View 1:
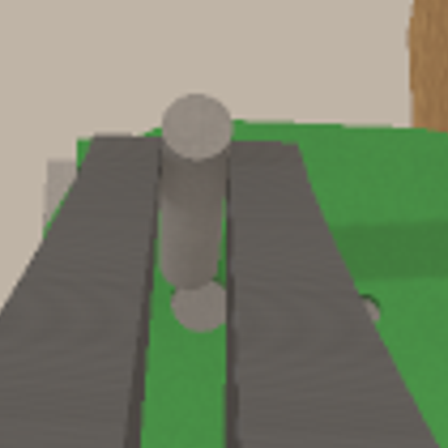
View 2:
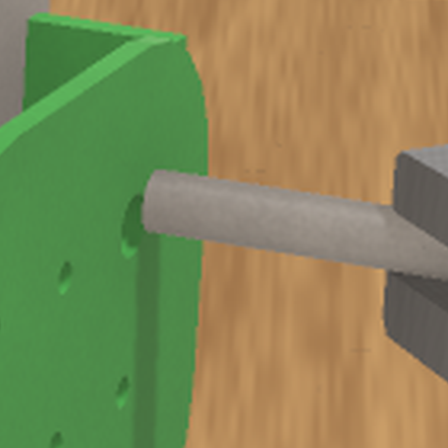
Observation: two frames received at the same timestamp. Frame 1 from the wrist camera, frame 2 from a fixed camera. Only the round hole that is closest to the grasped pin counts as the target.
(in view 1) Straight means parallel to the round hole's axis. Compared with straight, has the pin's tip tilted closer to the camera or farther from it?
Closer to the camera.
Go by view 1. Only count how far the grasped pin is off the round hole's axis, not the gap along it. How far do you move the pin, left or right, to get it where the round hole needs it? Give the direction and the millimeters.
1.5 mm right
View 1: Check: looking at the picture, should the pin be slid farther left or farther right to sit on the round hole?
Farther right
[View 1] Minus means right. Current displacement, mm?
1.5 mm
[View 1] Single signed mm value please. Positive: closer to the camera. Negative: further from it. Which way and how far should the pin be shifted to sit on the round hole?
4.0
